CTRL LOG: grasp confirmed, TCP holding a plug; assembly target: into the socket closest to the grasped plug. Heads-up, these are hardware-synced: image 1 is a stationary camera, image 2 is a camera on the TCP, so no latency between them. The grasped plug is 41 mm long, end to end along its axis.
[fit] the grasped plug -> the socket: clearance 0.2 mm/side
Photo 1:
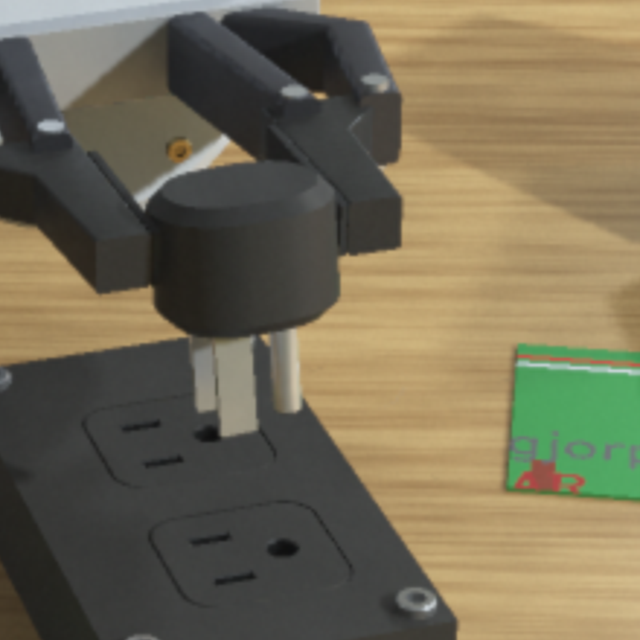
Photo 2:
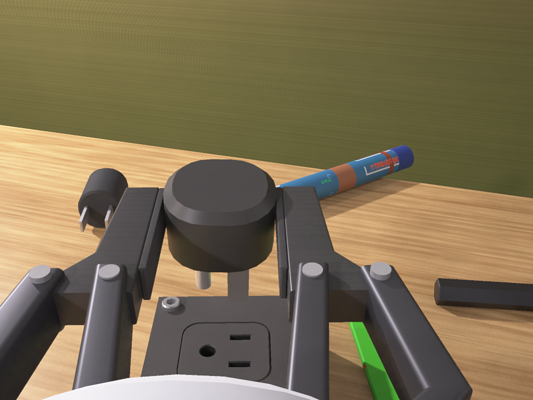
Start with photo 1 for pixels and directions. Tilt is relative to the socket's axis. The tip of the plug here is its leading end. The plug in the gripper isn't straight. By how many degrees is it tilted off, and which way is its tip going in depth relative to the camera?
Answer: 10.2°, tip toward the camera
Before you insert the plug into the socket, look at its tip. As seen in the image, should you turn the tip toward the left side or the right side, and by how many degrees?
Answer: The left side, 5.6 degrees
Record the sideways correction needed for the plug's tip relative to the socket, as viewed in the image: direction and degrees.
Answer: Left, 5.6°
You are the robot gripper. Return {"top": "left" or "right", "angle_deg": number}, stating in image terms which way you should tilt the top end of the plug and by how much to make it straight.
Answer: {"top": "right", "angle_deg": 5.6}
